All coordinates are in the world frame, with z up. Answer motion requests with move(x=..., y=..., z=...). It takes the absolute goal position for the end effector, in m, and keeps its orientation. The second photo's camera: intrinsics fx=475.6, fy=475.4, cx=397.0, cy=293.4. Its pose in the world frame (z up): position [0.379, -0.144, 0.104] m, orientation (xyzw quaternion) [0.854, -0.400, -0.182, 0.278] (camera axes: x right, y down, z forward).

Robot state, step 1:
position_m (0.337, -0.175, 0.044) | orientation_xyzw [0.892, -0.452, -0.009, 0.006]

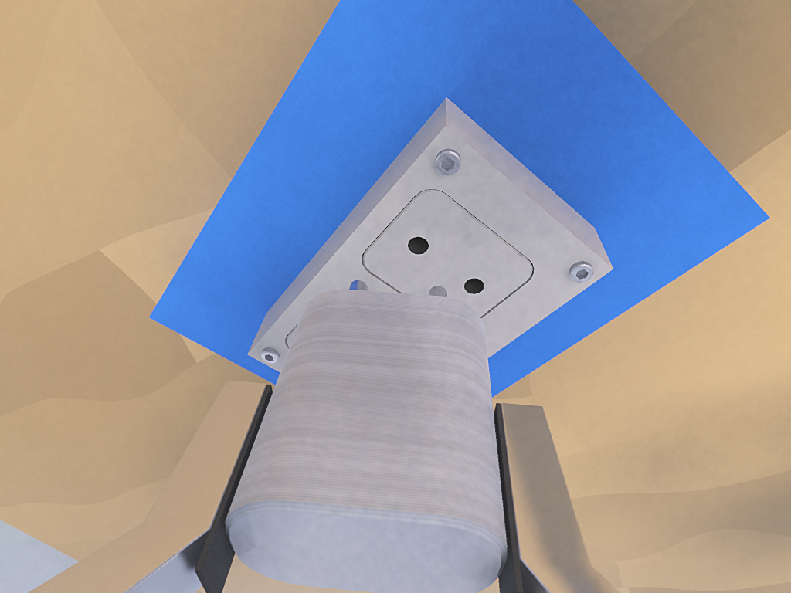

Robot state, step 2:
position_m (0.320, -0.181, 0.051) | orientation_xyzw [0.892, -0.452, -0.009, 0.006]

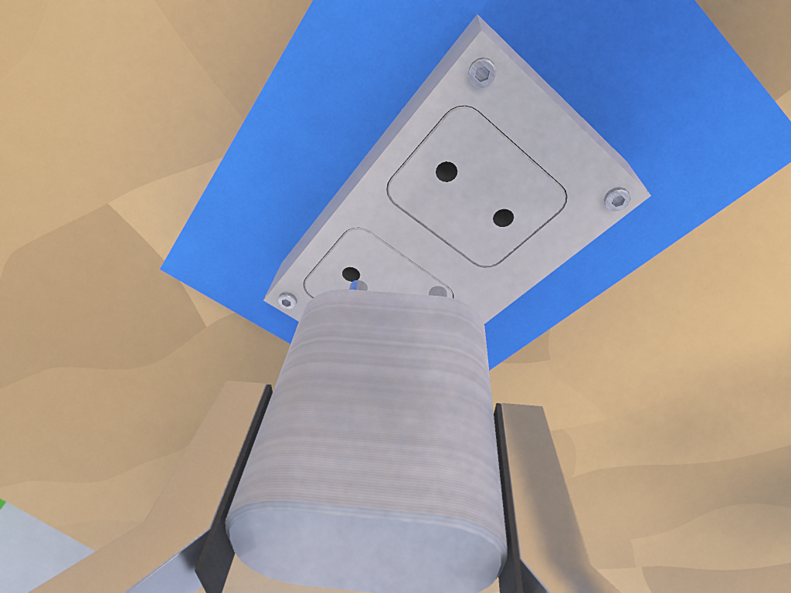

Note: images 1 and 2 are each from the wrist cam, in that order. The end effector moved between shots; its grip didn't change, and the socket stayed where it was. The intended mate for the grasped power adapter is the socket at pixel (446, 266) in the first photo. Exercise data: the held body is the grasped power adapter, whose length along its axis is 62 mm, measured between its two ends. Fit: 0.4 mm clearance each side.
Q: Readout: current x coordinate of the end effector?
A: 0.320 m
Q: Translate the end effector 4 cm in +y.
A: move(x=0.320, y=-0.141, z=0.051)
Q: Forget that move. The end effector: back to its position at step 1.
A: move(x=0.337, y=-0.175, z=0.044)
